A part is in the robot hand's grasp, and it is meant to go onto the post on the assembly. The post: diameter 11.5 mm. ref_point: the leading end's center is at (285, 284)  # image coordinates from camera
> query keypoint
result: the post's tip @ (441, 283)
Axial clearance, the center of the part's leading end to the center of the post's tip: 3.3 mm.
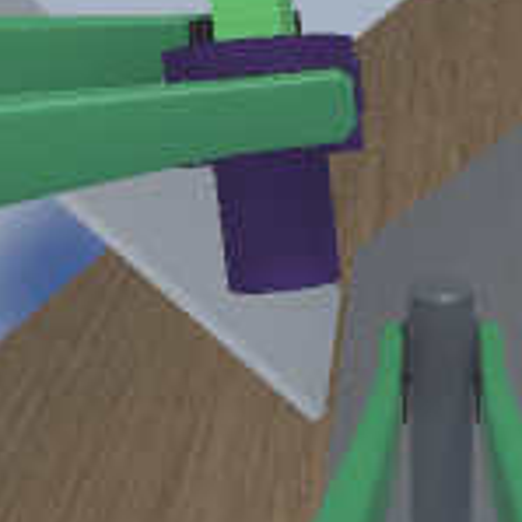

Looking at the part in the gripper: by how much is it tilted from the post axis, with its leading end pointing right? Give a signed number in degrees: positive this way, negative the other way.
4.5
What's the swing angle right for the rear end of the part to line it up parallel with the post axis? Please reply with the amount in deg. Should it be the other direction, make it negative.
4.5
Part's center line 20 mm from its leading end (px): (271, 161)
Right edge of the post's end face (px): (468, 282)
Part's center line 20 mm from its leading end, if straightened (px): (279, 166)
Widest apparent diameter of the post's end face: 55 px
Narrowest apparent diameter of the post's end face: 21 px
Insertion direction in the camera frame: [0.00, 0.94, 0.35]
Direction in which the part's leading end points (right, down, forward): [0.10, 0.99, 0.10]
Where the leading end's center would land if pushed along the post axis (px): (286, 303)
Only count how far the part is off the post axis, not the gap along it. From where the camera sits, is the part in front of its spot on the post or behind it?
in front
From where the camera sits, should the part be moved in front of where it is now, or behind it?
behind
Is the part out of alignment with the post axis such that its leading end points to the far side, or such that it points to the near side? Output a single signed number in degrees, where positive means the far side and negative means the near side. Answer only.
-14.9
